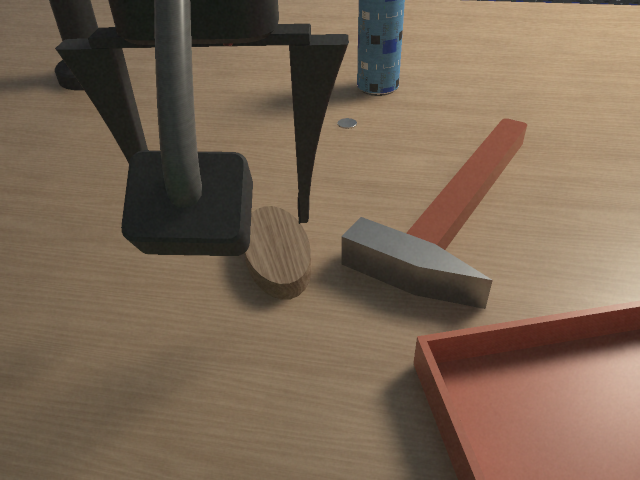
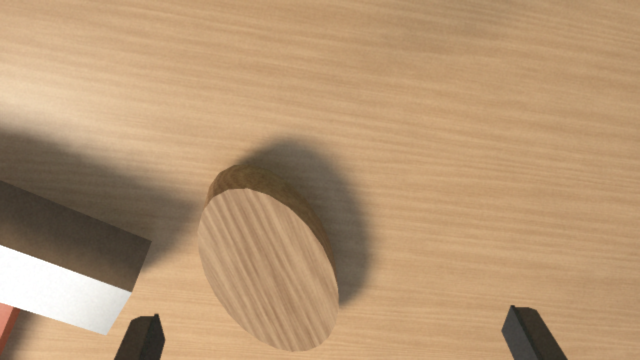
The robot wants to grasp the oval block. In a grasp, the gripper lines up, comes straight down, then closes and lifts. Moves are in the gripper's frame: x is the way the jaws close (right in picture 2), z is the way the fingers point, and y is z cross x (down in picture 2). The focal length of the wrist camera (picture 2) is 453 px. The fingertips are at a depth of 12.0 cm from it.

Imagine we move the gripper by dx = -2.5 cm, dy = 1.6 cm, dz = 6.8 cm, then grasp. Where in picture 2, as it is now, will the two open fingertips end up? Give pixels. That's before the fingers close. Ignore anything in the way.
[146, 212] and [371, 209]

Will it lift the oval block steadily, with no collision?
Yes
